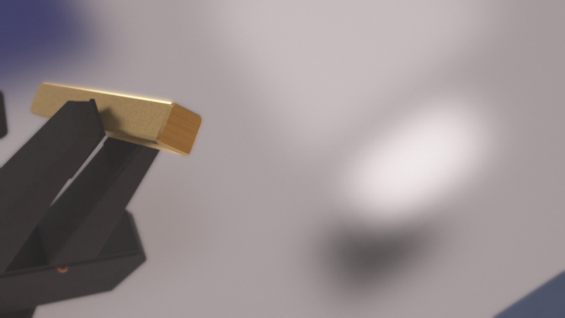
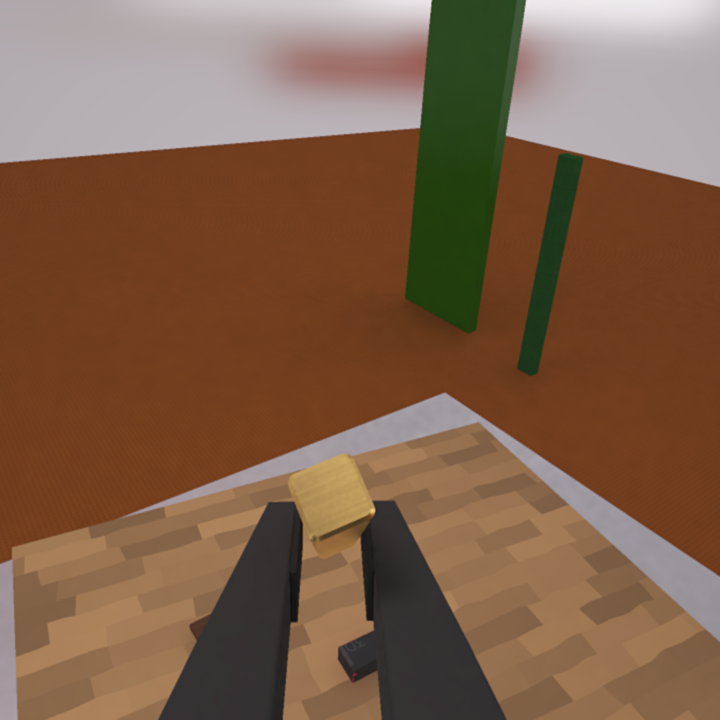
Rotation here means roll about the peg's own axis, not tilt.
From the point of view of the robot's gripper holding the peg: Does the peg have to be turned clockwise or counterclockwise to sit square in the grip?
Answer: Clockwise
